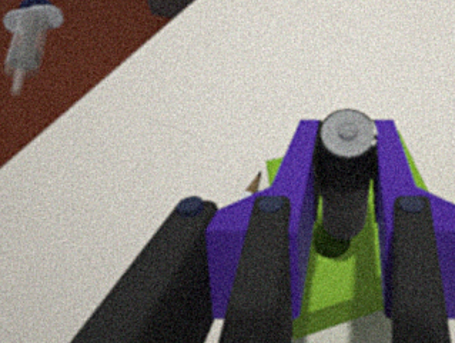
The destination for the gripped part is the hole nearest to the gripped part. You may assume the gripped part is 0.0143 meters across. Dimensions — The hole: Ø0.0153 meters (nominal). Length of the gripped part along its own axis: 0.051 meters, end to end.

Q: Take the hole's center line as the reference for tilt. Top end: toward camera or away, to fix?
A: away
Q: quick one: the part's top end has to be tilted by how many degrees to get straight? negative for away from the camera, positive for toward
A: -8°
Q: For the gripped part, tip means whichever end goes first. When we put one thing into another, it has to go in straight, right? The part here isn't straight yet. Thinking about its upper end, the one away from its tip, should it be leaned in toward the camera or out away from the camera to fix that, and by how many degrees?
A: Out away from the camera, 8 degrees.
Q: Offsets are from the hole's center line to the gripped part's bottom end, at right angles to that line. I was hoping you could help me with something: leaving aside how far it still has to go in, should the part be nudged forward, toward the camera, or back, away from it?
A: back
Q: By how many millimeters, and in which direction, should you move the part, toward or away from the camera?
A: 9.1 mm away from the camera
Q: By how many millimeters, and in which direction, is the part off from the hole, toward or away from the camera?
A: 9.1 mm toward the camera
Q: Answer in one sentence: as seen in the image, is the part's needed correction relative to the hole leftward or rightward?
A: Its needed correction is leftward.
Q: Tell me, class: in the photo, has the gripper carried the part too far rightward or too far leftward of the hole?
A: It has carried it too far rightward.
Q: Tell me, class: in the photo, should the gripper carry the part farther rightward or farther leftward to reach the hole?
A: It should carry it farther leftward.
